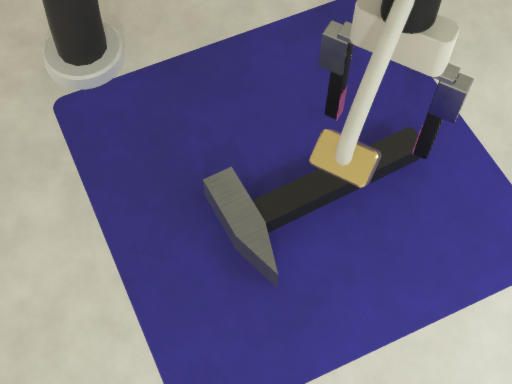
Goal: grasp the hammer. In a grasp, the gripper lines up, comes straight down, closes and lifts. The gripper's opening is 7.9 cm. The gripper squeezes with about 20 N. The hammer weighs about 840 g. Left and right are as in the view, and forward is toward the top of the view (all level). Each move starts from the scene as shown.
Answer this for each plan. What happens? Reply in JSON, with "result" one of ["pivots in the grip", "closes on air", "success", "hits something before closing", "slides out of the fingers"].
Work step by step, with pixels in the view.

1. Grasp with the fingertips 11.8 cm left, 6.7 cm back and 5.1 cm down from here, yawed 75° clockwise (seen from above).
Open fingertips: [244, 253] and [264, 184]
Their height above the table: 1.4 cm
Way in: a finger hits the hammer at [250, 247].
Answer: {"result": "hits something before closing"}

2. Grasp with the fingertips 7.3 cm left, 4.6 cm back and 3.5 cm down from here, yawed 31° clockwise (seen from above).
Open fingertips: [280, 161] and [322, 222]
Their height above the table: 3.0 cm
Way in: clear.
Between the pads: nothing. They close 0.7 cm short of it.
Answer: {"result": "closes on air"}
